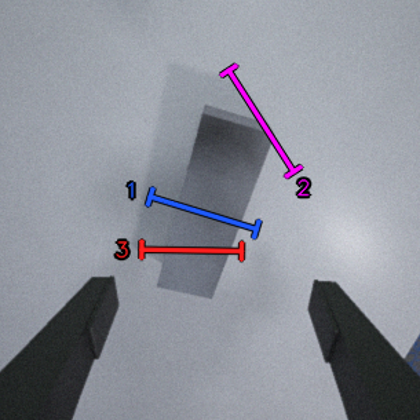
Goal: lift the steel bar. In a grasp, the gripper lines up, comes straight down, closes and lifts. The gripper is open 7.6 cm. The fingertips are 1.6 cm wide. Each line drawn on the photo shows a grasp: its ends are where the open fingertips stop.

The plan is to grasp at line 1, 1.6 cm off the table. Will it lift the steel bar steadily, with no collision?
Yes
